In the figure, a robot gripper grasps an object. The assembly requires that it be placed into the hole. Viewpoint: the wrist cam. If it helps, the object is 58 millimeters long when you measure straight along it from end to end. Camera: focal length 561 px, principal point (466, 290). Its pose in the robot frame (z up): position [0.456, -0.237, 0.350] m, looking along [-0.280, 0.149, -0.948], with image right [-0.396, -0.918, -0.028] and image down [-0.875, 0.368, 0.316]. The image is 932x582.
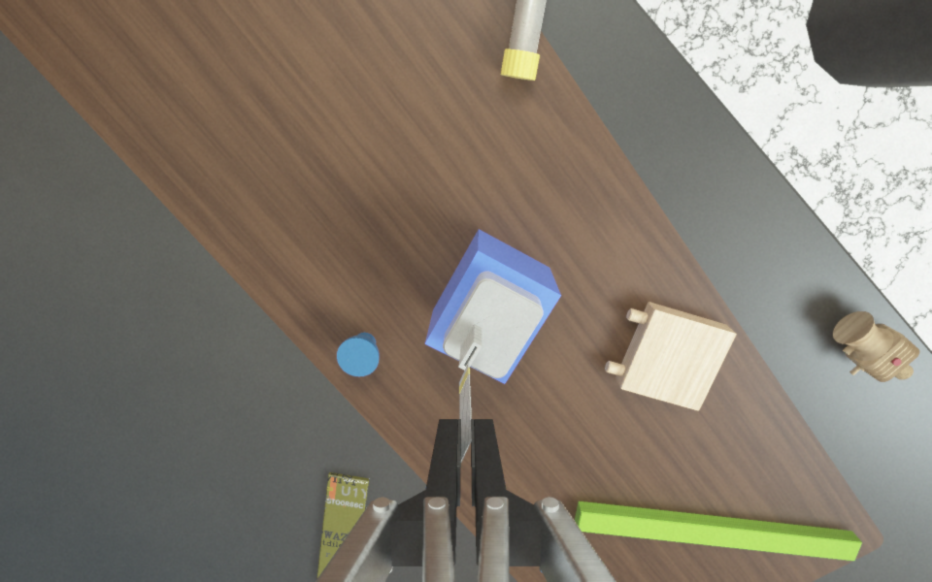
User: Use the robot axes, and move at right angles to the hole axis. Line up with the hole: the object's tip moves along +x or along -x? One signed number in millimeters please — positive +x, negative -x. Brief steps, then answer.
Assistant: Move right ≈ 2.3 mm, along [-0.44, -0.90, 0.00]
Move to the far side ≈ -5.1 mm, along [-0.90, 0.44, 0.00]
x: 2.3 × -0.44 + -5.1 × -0.9 = 3.6 mm
=> 3.6
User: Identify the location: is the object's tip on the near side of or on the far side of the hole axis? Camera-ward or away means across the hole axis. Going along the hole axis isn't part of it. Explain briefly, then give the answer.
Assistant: Leading end at (464, 373), hole at (470, 356)
Gap along the axis ≈ 6.4 mm
Pushed straight in, it lands at (464, 366)
Its miss has a component of 10.2 px to the far side
Scale that way ≈ 1.99 px/mm
Offset = 10.2 / 1.99 = 5.1 mm
=> Far side
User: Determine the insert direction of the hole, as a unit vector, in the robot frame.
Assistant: [0.00, 0.00, -1.00]
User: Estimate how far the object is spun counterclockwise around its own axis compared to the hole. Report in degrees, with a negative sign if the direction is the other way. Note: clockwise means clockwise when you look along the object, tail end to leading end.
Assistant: 7
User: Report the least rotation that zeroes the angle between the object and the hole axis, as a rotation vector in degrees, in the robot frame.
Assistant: [-2, 2, 0]
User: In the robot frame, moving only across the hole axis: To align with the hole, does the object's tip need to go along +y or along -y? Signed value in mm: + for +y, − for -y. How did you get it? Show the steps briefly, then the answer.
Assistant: Move right ≈ 2.3 mm, along [-0.44, -0.90, 0.00]
Move to the far side ≈ -5.1 mm, along [-0.90, 0.44, 0.00]
y: 2.3 × -0.9 + -5.1 × 0.44 = -4.3 mm
=> -4.3
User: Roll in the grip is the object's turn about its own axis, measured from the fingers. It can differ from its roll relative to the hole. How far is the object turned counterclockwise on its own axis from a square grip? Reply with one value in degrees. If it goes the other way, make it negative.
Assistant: -22
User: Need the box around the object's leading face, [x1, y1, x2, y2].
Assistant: [459, 362, 469, 383]
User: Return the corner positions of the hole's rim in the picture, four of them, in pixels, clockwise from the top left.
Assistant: (475, 346), (477, 347), (465, 366), (463, 365)
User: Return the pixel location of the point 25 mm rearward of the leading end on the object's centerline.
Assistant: (465, 402)
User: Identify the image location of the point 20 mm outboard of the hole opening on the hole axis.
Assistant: (469, 377)
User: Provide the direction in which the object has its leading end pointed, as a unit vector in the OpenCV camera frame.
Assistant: [-0.01, -0.33, 0.94]
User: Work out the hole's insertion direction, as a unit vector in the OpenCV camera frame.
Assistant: [0.03, -0.32, 0.95]
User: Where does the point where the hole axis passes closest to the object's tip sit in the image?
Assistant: (470, 362)
